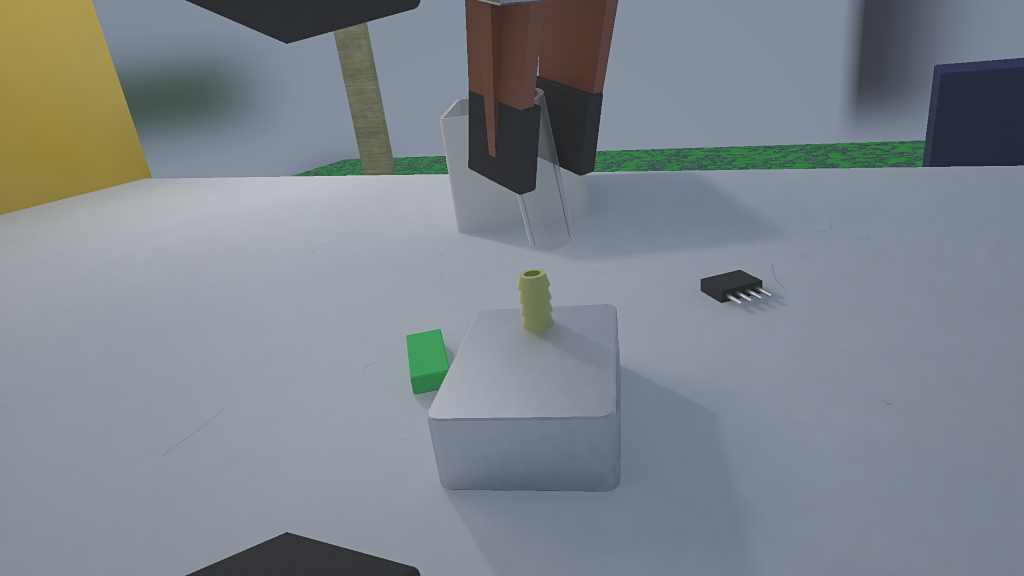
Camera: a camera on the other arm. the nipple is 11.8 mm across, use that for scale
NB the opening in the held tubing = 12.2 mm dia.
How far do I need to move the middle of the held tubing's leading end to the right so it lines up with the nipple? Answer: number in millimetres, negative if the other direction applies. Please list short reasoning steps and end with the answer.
Bottom at [551, 239], nipple at [532, 273]
Gap along the axis ≈ 12.6 mm
Pushed straight on, it lands at [555, 274]
Its miss has a component of 23.0 px to the right
Scale that way ≈ 2.9 px/mm
Offset = 23.0 / 2.9 = 7.9 mm
Final answer: -7.9
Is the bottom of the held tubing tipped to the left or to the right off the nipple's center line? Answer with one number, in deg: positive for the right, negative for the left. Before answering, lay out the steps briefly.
Bottom at [551, 239]
20 mm back along its center line: [539, 185]
If it were straight, that would be at [545, 180]
The difference has a component of 7.3 px to the left
At about 3.13 px/mm, that's 7.3 / 3.13 = 2.3 mm
Its rear end leans asin(2.3 / 20) = 7° that way, so its bottom points to the right
Final answer: 7
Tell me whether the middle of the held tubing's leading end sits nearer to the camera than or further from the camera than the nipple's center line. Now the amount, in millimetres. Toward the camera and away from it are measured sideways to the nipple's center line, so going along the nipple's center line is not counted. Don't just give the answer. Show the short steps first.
Bottom at [551, 239], nipple at [532, 273]
Gap along the axis ≈ 12.6 mm
Pushed straight on, it lands at [555, 274]
Its miss has a component of 3.4 px nearer to the camera
Scale that way ≈ 1.02 px/mm
Offset = 3.4 / 1.02 = 3.3 mm
Final answer: nearer, 3.3 mm
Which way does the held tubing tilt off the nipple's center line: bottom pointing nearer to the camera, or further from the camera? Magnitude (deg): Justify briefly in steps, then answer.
Bottom at [551, 239]
20 mm back along its center line: [539, 185]
If it were straight, that would be at [545, 180]
The difference has a component of 2.8 px nearer to the camera
At about 0.68 px/mm, that's 2.8 / 0.68 = 4.1 mm
Its rear end leans asin(4.1 / 20) = 12° that way, so its bottom points further from the camera
Final answer: further, 12 deg
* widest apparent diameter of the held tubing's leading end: 45 px
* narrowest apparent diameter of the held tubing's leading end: 22 px
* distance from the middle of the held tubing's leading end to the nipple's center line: 8.6 mm
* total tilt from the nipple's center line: 14 deg
